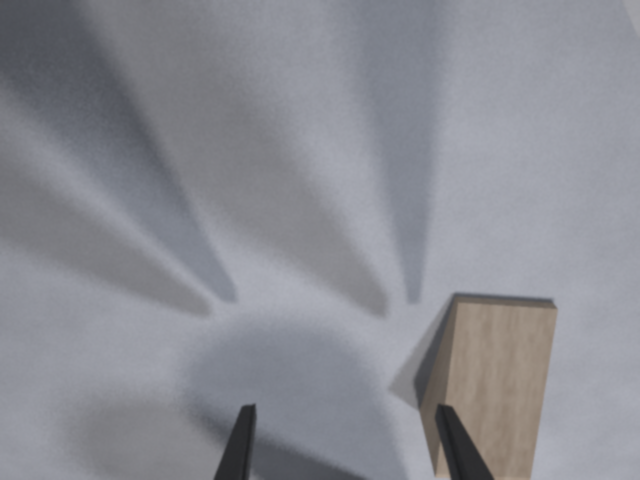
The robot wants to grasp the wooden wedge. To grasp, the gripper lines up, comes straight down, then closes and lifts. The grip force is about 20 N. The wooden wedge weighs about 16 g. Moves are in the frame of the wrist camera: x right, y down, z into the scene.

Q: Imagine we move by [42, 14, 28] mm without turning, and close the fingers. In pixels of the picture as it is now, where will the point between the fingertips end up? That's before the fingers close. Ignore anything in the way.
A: [461, 418]

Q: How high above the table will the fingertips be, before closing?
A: 10 mm

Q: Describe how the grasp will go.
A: It's held firmly, and lifts cleanly.

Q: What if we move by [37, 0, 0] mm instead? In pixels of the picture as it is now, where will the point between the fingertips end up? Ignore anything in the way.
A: [477, 410]

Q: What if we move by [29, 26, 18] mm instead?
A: [433, 467]

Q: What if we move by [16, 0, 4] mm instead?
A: [398, 404]
